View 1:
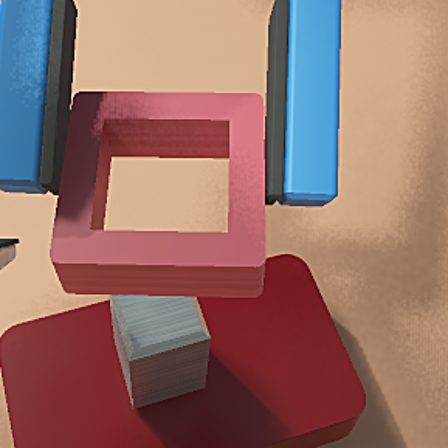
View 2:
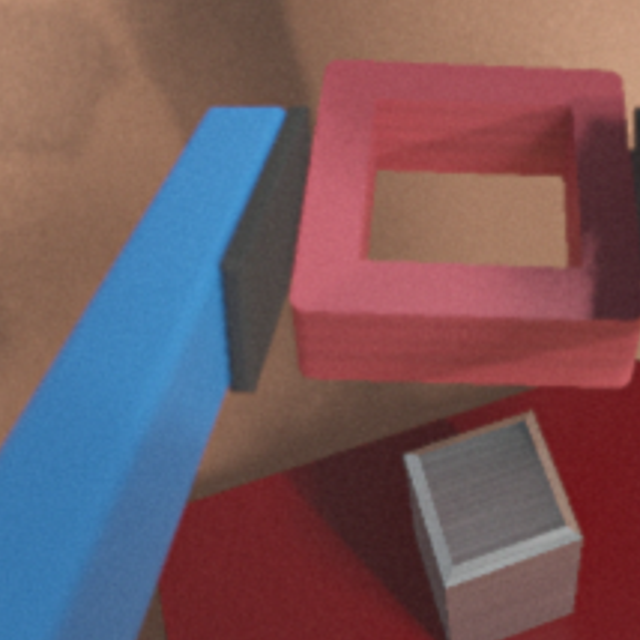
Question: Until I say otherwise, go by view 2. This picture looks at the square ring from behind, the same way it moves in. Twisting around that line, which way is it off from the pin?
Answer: Clockwise.
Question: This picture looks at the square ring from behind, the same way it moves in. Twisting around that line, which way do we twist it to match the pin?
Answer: Counterclockwise.
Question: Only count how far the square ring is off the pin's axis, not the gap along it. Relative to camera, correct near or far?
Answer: Near
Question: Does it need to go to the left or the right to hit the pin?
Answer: right
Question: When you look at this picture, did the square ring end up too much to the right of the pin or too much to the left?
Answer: left
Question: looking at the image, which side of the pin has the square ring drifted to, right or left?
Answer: left
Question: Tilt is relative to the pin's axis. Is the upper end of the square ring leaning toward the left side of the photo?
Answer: No
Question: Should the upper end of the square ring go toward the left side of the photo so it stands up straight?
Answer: Yes
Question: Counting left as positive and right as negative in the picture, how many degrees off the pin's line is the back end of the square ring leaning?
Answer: -3°
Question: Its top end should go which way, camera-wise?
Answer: Toward the camera.
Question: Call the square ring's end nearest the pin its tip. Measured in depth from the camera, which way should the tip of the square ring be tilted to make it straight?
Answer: Away from the camera
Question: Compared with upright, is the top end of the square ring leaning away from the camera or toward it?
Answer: away
